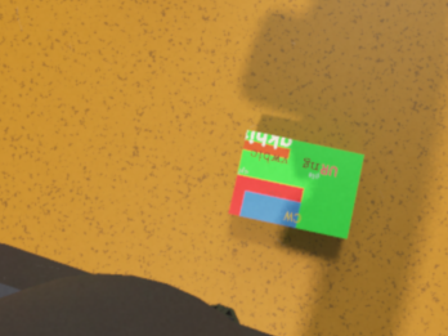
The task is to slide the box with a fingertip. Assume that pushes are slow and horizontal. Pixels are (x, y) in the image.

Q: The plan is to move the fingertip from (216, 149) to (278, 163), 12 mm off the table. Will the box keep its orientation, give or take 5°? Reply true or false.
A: false

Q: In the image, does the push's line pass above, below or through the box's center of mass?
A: Above it

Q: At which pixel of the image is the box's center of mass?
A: (297, 183)

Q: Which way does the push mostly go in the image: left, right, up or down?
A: right
